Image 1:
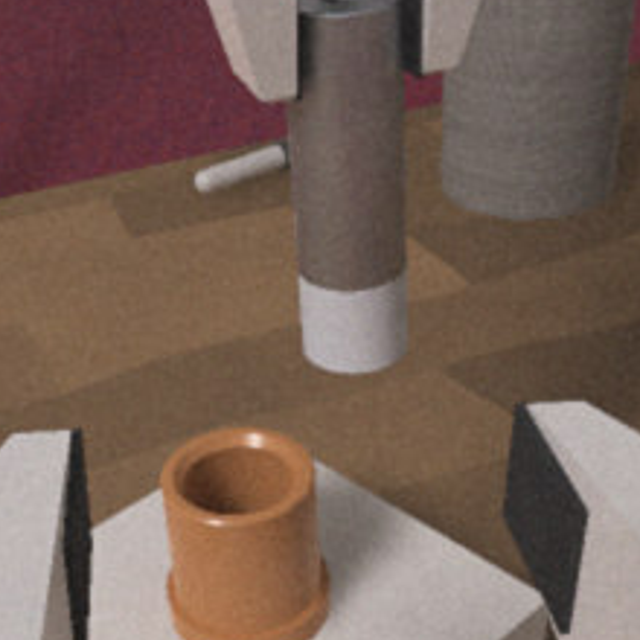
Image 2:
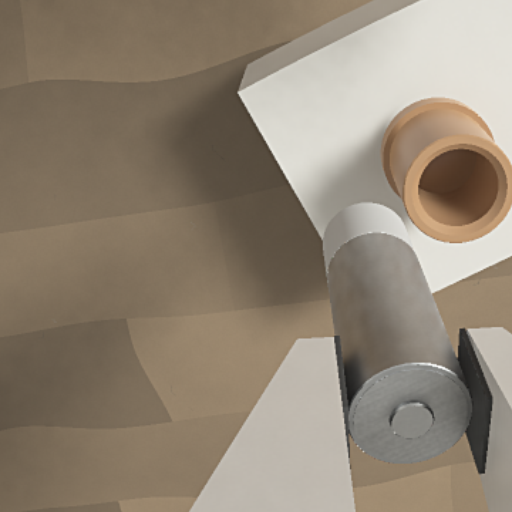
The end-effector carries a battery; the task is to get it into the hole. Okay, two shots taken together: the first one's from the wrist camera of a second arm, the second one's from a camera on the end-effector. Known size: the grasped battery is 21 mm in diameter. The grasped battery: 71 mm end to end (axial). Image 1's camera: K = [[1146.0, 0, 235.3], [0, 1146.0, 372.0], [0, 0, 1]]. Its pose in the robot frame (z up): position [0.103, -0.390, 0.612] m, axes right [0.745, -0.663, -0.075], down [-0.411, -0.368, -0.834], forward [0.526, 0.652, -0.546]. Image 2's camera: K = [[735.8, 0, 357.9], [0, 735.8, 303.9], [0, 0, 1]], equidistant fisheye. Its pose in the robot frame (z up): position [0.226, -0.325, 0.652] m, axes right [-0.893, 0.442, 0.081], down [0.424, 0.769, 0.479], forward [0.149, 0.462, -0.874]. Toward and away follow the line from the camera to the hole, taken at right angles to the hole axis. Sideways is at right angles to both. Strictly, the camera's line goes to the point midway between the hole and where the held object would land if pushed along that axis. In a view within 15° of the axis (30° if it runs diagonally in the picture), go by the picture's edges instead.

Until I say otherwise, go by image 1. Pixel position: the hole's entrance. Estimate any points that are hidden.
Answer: (237, 472)
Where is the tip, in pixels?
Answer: (355, 346)
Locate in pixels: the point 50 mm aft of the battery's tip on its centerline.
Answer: (345, 109)
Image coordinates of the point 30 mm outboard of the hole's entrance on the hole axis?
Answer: (225, 348)
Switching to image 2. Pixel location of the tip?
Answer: (365, 241)
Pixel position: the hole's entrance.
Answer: (460, 190)
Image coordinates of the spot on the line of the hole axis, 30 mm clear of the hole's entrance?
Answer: (486, 234)
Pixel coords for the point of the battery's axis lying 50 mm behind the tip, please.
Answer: (394, 351)
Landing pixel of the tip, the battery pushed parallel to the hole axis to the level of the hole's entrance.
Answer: (358, 211)
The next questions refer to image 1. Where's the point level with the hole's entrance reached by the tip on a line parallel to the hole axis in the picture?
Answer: (357, 428)
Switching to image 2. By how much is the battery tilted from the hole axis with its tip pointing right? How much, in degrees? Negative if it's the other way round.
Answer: -1
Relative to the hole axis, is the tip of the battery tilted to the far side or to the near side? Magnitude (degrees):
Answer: near side, 1°
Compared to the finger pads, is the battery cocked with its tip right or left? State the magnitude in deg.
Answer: left, 1°
